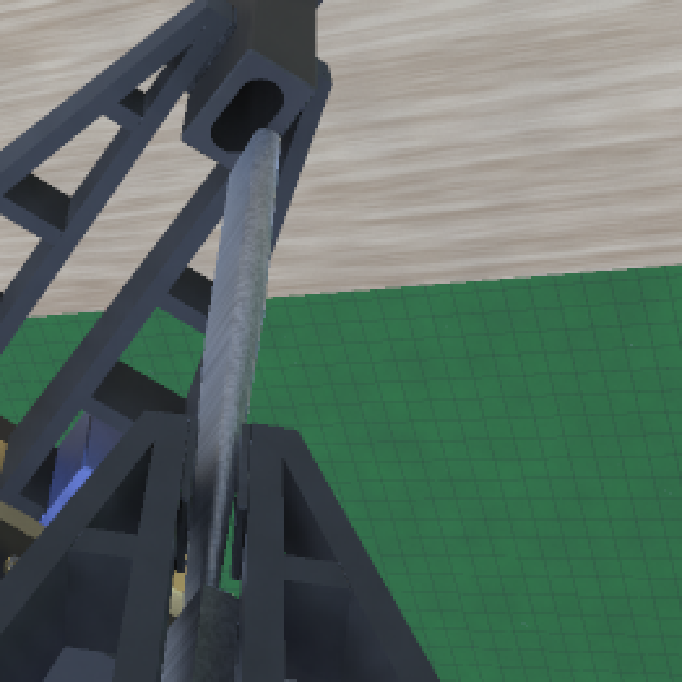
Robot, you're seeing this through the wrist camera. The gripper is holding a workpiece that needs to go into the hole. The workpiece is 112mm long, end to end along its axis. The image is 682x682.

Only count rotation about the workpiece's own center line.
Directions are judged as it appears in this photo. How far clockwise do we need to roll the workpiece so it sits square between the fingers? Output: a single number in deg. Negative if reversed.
-23
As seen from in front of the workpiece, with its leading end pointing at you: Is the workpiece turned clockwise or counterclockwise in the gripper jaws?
counterclockwise
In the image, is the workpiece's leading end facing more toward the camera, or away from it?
away
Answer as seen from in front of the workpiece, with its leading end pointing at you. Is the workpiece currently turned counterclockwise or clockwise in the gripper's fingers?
counterclockwise
